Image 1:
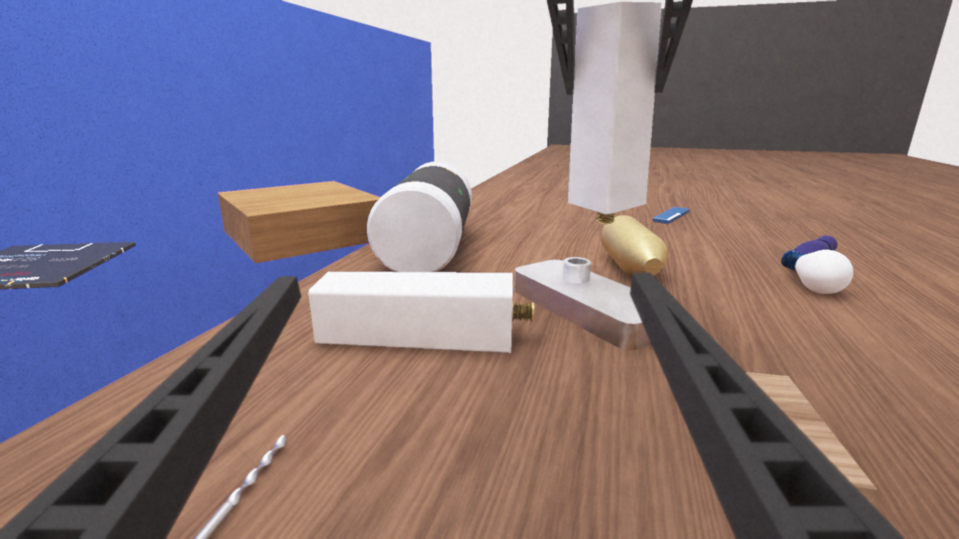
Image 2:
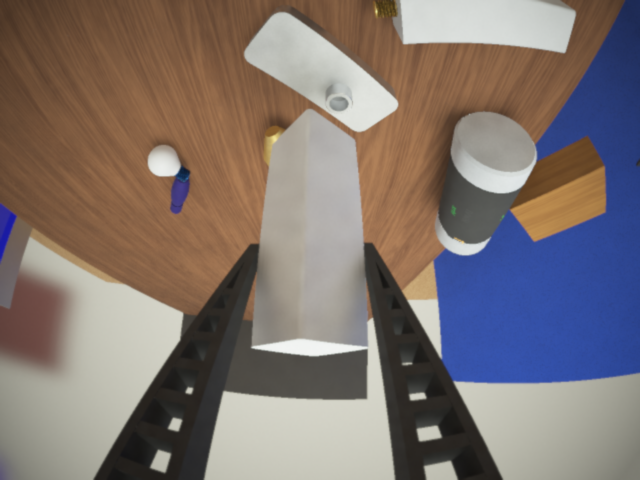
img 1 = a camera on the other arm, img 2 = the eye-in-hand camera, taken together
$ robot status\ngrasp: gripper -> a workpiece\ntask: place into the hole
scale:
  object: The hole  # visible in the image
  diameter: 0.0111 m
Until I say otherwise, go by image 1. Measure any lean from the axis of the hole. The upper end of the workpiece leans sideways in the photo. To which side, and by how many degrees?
Left, 2°
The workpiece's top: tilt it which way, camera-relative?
Away from the camera.
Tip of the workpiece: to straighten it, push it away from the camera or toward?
Toward
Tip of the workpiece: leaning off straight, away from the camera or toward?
Away
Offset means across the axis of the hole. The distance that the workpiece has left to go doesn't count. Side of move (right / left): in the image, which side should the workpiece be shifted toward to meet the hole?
Left
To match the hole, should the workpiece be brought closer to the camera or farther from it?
Farther
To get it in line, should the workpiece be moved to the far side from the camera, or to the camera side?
To the far side from the camera, 1.9 mm.
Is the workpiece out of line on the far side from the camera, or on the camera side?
On the camera side, 1.9 mm.
